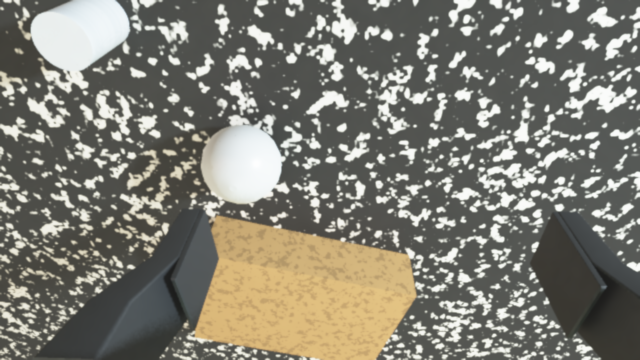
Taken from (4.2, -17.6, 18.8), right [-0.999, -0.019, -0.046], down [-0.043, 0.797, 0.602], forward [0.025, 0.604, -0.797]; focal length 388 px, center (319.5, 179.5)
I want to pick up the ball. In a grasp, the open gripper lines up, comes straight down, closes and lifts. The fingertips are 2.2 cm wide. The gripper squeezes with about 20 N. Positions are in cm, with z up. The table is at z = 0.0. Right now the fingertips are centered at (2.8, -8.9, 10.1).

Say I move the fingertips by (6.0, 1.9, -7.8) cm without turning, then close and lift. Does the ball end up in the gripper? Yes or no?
Yes
